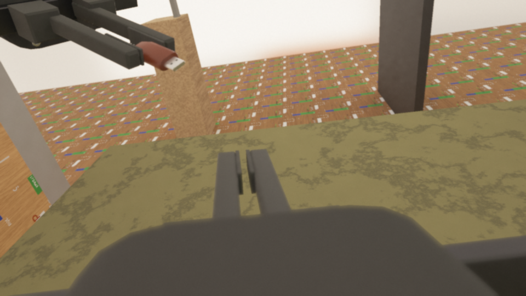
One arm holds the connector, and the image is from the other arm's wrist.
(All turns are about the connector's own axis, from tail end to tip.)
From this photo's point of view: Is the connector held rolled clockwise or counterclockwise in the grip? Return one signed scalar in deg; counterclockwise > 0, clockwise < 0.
14
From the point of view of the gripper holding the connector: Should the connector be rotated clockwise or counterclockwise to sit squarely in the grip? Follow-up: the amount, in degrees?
14° counterclockwise
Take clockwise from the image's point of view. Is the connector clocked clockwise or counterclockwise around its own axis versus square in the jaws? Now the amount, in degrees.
14° counterclockwise
